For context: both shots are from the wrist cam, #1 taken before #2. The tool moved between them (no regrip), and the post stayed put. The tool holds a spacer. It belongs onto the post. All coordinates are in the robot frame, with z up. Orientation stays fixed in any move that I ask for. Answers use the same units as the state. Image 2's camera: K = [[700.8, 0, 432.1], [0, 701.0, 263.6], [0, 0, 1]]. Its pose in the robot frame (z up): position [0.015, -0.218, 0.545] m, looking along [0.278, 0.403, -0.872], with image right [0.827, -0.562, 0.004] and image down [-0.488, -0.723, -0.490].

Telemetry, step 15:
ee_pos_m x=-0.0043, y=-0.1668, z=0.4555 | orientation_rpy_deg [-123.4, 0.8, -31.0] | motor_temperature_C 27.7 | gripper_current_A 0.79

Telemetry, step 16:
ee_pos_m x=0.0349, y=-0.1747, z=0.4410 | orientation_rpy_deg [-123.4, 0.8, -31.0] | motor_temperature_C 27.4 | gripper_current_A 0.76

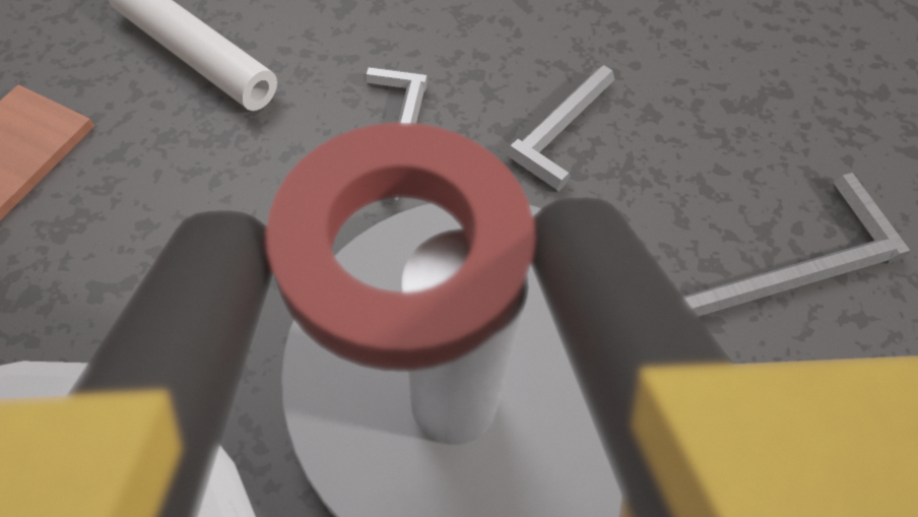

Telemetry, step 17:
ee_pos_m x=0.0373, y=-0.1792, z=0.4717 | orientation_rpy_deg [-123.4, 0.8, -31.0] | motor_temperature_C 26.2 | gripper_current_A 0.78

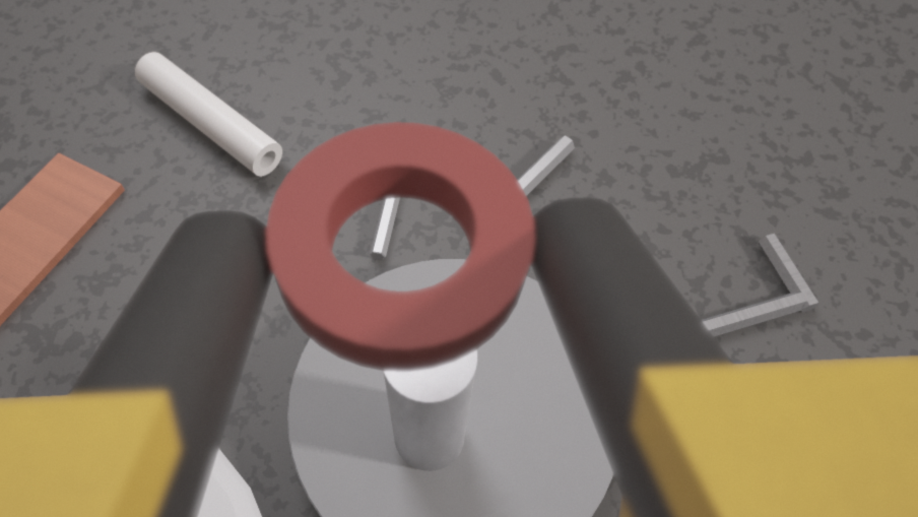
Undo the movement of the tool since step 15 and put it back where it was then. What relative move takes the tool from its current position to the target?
x=-0.0416, y=0.0124, z=-0.0162
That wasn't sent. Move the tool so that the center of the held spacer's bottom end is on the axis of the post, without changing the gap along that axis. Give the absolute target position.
x=0.0407, y=-0.1802, z=0.4717
